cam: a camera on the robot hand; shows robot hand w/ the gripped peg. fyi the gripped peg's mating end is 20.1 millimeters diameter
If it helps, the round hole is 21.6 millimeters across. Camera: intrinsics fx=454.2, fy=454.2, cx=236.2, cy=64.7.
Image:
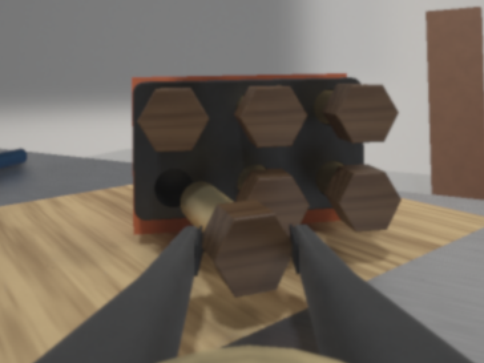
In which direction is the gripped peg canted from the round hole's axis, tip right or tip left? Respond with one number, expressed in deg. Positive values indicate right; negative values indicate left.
-11
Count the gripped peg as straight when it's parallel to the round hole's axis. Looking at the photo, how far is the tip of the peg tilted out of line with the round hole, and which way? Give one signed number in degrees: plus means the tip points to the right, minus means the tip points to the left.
-11°
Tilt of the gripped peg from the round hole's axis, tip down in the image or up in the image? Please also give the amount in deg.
0°
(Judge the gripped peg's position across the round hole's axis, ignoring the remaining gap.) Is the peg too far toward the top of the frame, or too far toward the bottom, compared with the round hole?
Too far toward the bottom
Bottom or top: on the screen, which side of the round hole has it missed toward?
bottom
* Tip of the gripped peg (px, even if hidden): (198,200)
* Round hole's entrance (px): (173,188)
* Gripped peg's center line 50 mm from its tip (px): (230,230)
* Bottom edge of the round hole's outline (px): (173,207)
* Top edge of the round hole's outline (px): (174,168)
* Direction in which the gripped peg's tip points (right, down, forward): [-0.34, 0.03, 0.94]
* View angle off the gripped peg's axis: 21°
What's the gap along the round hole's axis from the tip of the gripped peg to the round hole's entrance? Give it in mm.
Hard to tell when looking along the axis: probably 1 to 29 mm. A side view would settle it.
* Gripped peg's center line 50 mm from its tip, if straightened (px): (206,232)
